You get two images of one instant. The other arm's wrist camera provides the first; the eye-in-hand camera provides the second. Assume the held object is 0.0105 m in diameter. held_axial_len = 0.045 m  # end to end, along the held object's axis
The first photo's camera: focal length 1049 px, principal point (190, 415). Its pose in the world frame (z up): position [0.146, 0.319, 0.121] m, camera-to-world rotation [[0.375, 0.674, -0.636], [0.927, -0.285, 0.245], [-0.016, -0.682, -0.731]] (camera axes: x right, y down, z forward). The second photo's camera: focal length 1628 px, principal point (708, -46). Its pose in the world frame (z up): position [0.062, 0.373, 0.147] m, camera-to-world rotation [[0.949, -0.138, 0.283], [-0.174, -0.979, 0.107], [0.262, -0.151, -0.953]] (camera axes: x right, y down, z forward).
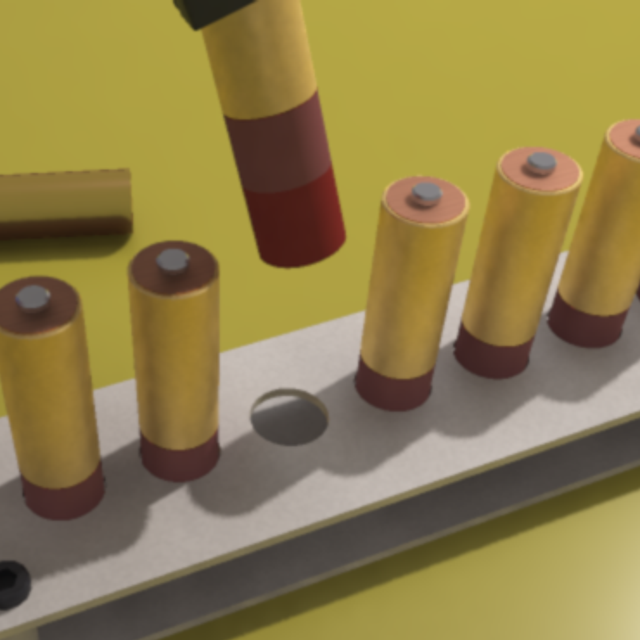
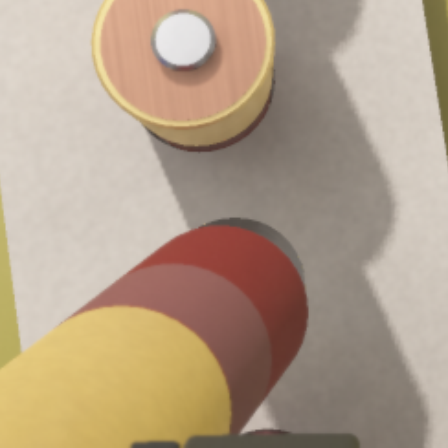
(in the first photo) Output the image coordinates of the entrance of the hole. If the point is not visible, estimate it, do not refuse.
(289, 416)
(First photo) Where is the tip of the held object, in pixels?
(302, 247)
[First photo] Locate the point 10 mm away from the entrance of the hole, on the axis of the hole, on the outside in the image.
(293, 364)
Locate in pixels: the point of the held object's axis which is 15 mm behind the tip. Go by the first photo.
(275, 128)
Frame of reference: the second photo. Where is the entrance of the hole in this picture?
(232, 289)
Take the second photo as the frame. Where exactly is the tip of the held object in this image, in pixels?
(221, 310)
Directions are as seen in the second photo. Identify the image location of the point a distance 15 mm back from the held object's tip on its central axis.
(144, 389)
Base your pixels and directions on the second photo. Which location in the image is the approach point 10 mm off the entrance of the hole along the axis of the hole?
(229, 296)
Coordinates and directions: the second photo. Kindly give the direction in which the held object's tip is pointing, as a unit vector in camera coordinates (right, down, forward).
[-0.04, -0.05, 1.00]
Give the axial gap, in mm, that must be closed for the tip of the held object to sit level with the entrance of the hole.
29.2 mm
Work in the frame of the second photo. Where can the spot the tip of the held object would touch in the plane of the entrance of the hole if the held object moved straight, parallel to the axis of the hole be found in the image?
(230, 288)
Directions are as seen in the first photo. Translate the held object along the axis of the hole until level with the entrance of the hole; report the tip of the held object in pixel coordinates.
(289, 415)
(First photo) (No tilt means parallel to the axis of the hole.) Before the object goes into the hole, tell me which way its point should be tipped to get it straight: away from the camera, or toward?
Away
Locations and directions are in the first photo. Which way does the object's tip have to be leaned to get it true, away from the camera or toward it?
Away
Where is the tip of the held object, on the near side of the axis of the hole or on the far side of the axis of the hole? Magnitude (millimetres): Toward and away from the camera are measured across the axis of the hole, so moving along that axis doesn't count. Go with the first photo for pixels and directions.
0.2 mm to the far side
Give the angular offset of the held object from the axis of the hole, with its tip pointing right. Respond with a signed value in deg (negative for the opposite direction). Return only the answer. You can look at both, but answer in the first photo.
15
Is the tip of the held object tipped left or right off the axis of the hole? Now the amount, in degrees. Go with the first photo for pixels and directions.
15 deg right
